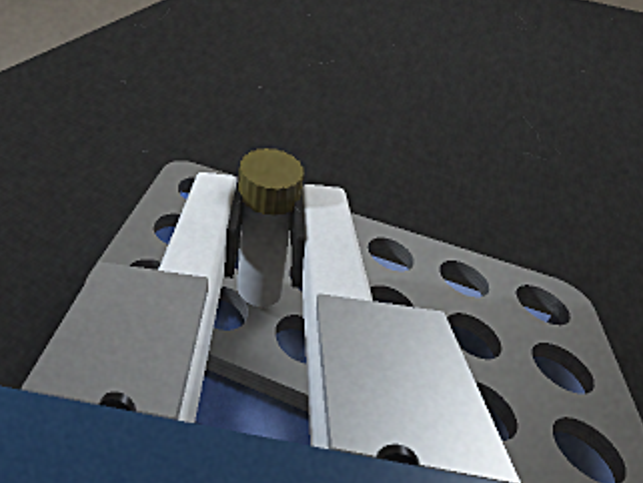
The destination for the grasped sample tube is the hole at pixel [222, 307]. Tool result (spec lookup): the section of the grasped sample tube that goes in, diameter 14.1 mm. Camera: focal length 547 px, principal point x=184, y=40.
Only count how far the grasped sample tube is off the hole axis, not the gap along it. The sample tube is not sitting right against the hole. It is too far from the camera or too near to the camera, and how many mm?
Too far from the camera, by 7.4 mm.

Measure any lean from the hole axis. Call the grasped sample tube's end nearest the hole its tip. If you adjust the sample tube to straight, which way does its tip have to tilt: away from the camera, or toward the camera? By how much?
Toward the camera, 4 degrees

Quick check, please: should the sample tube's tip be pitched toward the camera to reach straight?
Yes

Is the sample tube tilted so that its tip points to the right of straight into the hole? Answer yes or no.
yes

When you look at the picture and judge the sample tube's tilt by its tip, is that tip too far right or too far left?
The tip is too far right.

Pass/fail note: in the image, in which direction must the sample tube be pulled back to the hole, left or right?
Left

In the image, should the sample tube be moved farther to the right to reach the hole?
No
